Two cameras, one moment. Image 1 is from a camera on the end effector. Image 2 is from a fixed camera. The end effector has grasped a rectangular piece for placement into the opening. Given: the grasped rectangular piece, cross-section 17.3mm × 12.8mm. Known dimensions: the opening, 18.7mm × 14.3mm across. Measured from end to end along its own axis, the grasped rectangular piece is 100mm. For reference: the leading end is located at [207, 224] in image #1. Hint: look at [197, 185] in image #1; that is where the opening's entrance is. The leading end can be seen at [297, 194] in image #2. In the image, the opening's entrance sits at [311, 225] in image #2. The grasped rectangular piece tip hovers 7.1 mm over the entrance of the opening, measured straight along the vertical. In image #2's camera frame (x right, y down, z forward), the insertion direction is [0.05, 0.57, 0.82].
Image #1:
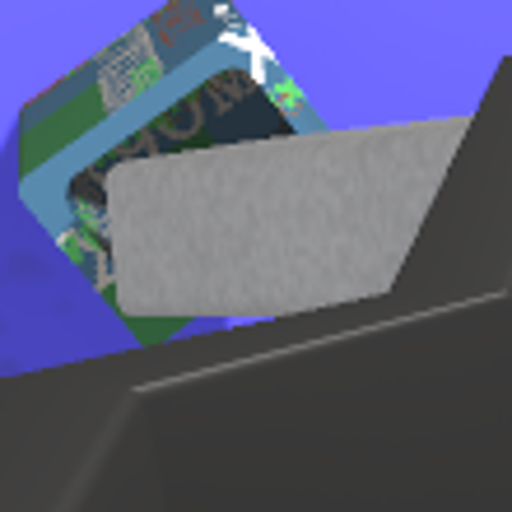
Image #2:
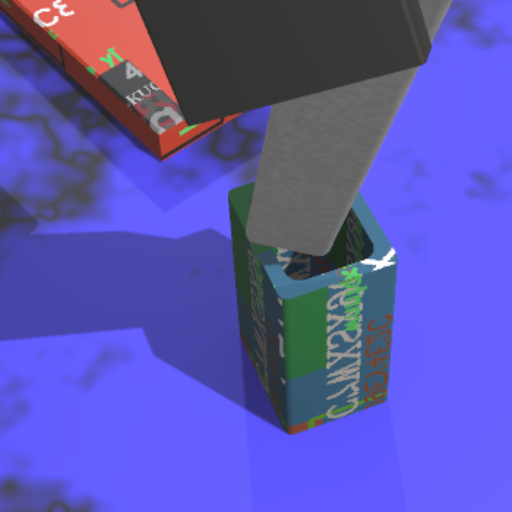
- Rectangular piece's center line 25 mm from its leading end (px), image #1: [368, 214]
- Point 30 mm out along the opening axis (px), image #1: [228, 266]
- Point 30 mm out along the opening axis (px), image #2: [309, 79]
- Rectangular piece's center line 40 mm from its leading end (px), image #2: [327, 102]
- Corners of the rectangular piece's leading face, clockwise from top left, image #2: [266, 130], [350, 148], [328, 258], [243, 240]
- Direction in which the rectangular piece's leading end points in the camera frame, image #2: [-0.04, 0.16, 0.99]
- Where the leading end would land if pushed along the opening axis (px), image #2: [297, 225]
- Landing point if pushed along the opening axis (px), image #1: [201, 207]
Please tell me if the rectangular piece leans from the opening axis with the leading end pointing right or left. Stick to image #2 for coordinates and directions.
Left
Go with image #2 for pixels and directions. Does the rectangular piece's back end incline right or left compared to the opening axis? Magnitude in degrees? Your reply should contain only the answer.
Right, 6°
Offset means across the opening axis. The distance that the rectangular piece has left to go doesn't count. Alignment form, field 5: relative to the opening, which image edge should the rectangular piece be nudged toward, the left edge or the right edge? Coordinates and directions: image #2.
Right edge
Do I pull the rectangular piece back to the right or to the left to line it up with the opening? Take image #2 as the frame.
right
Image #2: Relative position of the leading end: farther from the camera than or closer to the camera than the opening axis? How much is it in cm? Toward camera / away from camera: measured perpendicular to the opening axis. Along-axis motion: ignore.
Farther, 0.01 cm
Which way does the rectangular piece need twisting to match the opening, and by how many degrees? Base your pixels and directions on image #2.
Counterclockwise, 32°
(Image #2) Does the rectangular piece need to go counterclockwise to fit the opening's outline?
Yes
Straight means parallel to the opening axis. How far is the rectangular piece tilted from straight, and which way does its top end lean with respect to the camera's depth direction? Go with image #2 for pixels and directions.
26 degrees, top end toward the camera
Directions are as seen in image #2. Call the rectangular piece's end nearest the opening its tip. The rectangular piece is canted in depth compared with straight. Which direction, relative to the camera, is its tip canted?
Away from the camera
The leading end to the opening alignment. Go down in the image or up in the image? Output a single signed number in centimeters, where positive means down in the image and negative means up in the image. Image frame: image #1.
-0.20
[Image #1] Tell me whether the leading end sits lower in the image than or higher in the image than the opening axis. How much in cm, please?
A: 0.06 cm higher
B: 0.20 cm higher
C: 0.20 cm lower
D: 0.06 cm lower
C
